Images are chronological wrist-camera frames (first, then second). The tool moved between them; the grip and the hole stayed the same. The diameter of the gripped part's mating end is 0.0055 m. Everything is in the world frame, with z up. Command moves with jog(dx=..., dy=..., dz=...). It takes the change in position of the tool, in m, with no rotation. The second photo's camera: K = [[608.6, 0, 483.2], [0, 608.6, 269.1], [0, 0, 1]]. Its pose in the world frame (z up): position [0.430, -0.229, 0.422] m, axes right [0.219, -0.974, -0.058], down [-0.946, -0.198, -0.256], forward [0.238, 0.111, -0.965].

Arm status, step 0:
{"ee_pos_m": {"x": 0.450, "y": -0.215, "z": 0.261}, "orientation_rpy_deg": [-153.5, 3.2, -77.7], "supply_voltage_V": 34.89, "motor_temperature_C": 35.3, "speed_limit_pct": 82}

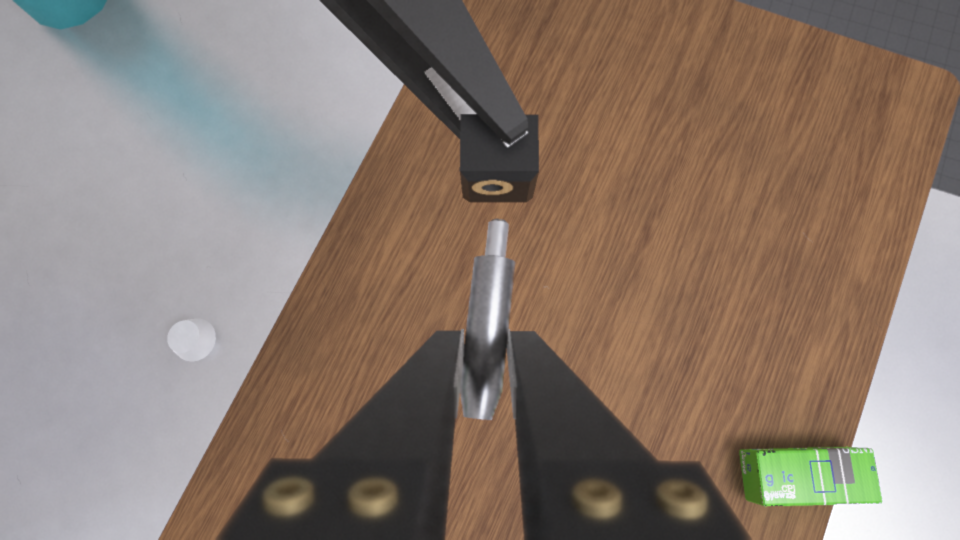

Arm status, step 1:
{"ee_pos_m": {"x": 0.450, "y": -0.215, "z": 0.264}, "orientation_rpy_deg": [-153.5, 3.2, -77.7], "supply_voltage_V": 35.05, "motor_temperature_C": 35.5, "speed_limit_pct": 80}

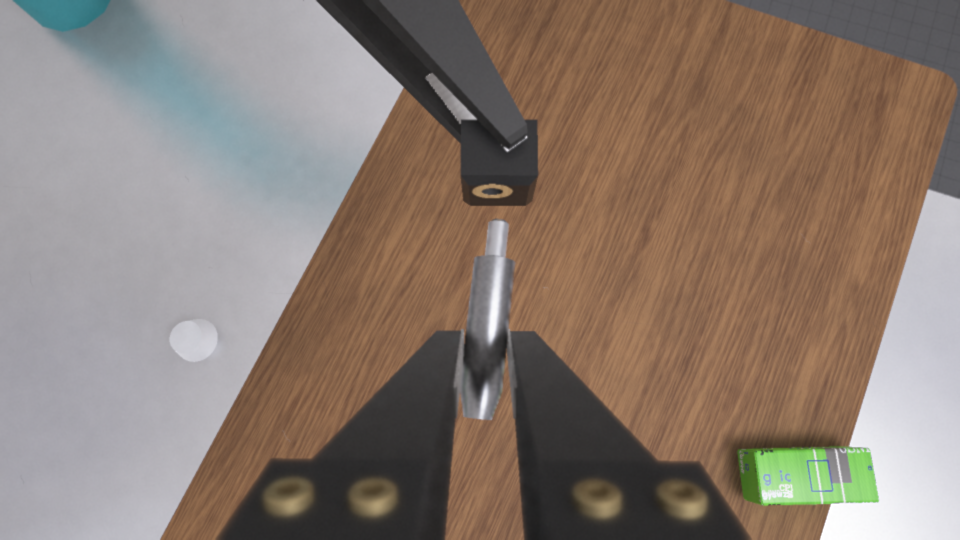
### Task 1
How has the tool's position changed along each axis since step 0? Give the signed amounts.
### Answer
{"x": 0.000, "y": 0.000, "z": 0.003}
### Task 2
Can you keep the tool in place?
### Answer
jog(dx=0.000, dy=0.000, dz=0.000)
